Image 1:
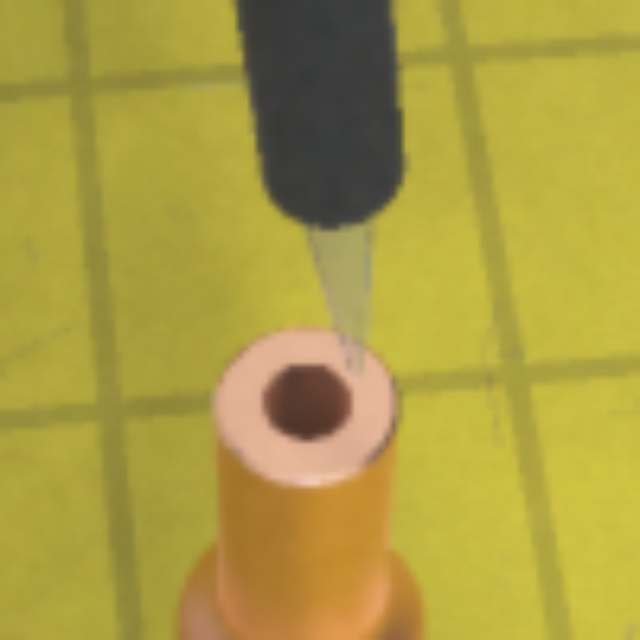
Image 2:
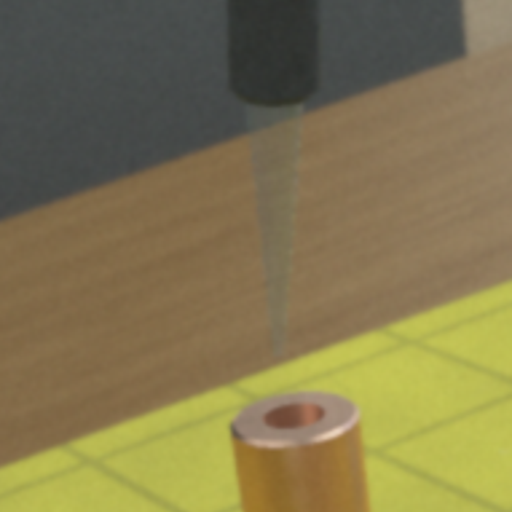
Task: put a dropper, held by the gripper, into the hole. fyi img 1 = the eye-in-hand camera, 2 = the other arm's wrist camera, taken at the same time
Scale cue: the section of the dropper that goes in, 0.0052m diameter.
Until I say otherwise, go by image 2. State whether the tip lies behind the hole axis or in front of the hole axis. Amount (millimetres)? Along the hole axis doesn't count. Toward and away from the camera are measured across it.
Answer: 3.1 mm behind
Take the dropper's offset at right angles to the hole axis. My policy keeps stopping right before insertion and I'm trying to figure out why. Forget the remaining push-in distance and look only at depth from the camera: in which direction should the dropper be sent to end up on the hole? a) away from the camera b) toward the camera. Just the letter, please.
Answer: b
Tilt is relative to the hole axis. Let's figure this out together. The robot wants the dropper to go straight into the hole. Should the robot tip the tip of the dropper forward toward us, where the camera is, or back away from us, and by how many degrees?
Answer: Forward toward us, 2 degrees.
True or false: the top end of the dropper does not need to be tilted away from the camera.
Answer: False
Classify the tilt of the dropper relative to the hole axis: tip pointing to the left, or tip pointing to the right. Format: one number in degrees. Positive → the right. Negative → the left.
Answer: -6
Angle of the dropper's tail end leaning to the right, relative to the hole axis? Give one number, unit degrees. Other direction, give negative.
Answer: +6
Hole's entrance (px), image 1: (307, 401)
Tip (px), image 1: (356, 370)
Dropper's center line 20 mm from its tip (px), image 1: (339, 219)
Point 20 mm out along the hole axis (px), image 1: (312, 234)
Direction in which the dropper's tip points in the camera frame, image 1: [0.06, 0.40, 0.91]
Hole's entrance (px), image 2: (294, 415)
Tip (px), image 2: (278, 354)
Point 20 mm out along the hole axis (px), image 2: (266, 215)
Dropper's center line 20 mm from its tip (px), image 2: (275, 152)
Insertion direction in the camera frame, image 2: [0.11, 0.89, 0.44]
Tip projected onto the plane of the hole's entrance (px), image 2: (285, 404)
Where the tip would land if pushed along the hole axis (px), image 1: (353, 410)
